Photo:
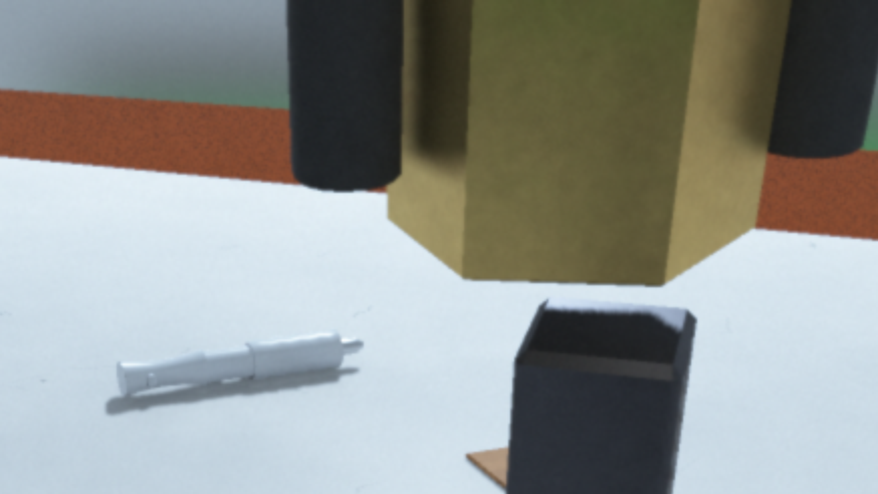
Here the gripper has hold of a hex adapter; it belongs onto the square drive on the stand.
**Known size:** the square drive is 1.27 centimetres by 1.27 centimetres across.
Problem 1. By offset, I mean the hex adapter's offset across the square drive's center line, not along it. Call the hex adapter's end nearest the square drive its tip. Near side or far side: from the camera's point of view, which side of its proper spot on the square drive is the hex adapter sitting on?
Far side
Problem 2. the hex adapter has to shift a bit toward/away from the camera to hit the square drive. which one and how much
toward, 4 mm
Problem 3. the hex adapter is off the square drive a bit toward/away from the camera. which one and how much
away, 4 mm
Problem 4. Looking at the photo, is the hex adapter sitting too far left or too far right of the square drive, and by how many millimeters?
Too far left, 4 mm
